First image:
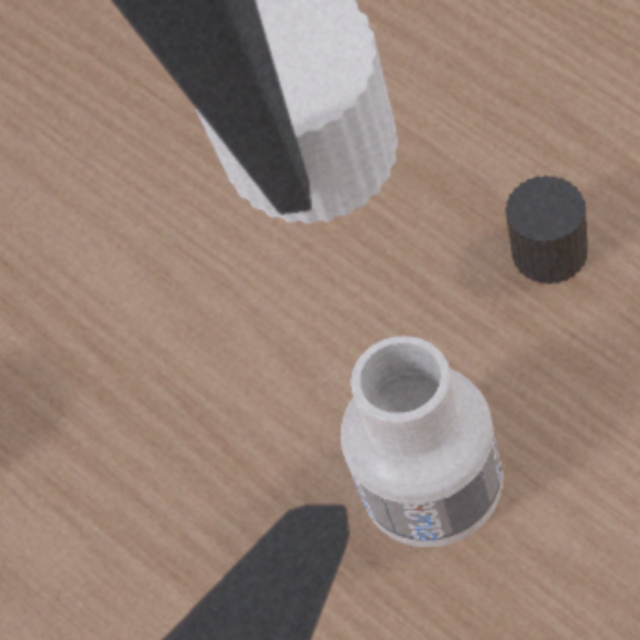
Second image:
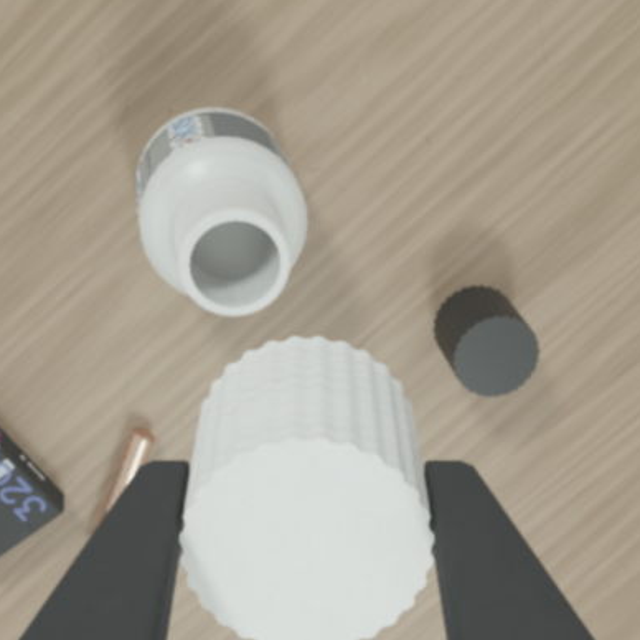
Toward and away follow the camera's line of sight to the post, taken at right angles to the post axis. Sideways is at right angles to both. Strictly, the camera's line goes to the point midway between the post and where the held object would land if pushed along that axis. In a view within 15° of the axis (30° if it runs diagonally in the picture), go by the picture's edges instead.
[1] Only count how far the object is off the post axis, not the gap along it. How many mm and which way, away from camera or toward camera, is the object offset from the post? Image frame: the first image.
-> 2.9 mm away from the camera.

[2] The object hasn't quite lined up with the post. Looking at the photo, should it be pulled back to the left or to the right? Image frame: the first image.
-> It should be pulled back to the right.

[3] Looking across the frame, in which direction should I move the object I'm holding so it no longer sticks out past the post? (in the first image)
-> To the right.

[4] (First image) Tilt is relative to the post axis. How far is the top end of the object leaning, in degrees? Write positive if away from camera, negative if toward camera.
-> -8°
